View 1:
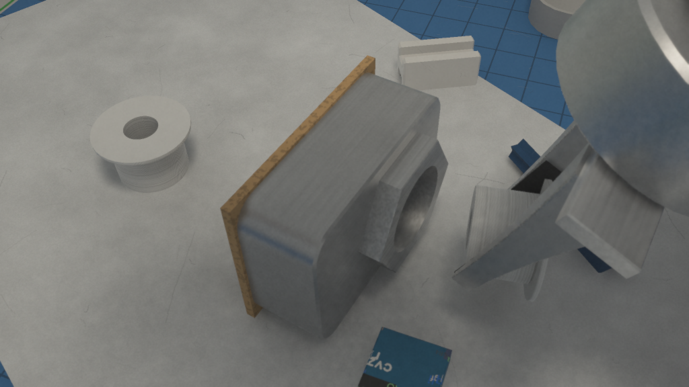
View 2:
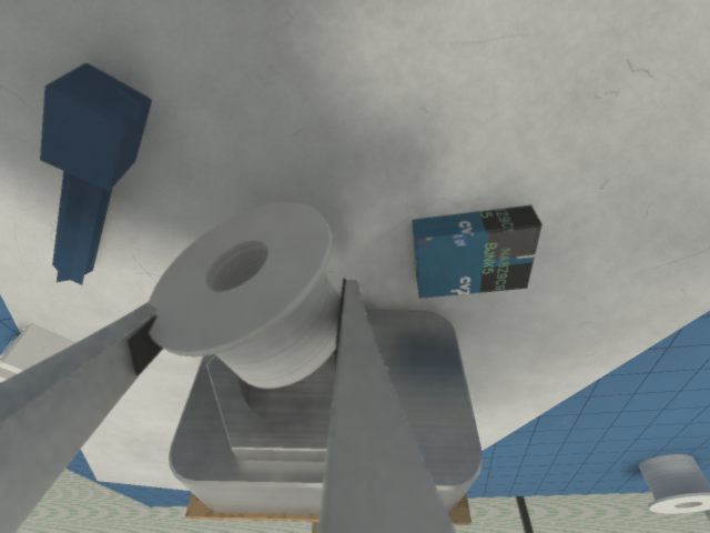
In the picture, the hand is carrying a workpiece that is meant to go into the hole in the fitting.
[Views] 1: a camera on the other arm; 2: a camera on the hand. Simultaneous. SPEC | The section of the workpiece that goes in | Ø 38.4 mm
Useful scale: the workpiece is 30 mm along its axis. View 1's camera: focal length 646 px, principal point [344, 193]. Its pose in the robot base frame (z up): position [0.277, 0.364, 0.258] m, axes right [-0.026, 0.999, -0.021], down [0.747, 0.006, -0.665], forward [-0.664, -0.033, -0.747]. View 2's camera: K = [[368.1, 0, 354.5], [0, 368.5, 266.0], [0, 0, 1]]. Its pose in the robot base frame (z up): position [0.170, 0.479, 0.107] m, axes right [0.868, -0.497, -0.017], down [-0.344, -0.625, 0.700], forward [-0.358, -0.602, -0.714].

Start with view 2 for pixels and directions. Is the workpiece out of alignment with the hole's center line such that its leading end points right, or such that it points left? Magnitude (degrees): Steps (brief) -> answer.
Leading end at [288, 330]
20 mm back along its center line: [256, 289]
If it were straight, that would be at [279, 287]
The difference has a component of 23.4 px left
At about 3.72 px/mm, that's 23.4 / 3.72 = 6.3 mm
Its back end leans asin(6.3 / 20) = 18° that way, so its leading end points right
Answer: 18° right
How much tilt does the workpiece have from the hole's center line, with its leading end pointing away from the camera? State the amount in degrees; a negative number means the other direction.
-7
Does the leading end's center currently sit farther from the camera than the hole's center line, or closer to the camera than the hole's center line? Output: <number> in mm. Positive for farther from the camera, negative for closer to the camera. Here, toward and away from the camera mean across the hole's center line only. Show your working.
View 2: leading end at [288, 330], hole at [296, 366]
View 1: leading end at [469, 229], hole at [416, 209]
Let g be the gap along the axis, d the offset away from view 2's camera, and s the offset to the right in view 2
s ≈ -0.5 mm
In view 2 it looks 11.2 mm out along the axis: 0.52 g + 0.85 d = 11.2
In view 1 it looks 23.9 mm out along the axis: 0.97 g + 0.24 d - 0.09 s = 23.9
Solving: g = 25.1 mm, d = -2.2 mm
Answer: -2.2
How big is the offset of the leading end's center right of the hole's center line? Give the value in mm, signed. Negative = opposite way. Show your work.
Leading end at [288, 330], hole at [296, 366]
Gap along the axis ≈ 25.2 mm
Pushed straight in, it lands at [296, 371]
Its miss has a component of 1.4 px left
Scale that way ≈ 2.82 px/mm
Offset = 1.4 / 2.82 = 0.5 mm
Answer: -0.5
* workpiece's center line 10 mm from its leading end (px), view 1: [492, 232]
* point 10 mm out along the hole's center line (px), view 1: [436, 218]
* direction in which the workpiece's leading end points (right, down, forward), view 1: [-0.98, -0.15, 0.15]
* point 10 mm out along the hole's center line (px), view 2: [293, 351]
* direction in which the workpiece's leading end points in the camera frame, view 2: [0.33, 0.68, 0.65]
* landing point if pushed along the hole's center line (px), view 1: [416, 206]
